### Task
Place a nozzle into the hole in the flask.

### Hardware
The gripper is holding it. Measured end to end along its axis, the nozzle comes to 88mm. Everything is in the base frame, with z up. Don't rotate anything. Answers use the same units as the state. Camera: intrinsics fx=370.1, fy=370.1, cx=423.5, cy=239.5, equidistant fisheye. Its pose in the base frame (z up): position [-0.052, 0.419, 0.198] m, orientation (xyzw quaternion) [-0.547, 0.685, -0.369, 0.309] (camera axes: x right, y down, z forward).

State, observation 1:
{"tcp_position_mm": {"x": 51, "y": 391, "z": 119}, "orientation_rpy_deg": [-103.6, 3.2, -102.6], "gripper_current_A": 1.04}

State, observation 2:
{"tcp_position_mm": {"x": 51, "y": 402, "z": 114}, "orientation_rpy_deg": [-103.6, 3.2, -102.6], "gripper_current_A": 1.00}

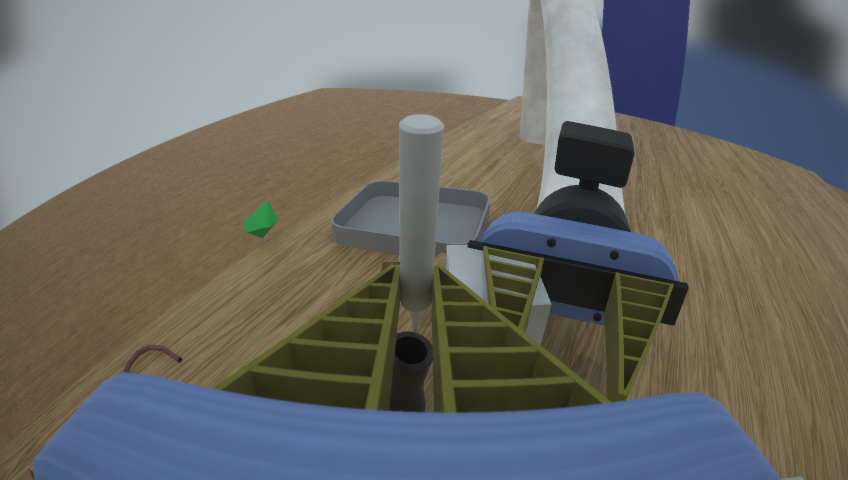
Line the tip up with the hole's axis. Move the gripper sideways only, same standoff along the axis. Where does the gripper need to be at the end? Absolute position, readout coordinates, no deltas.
{"x": 44, "y": 405, "z": 113}
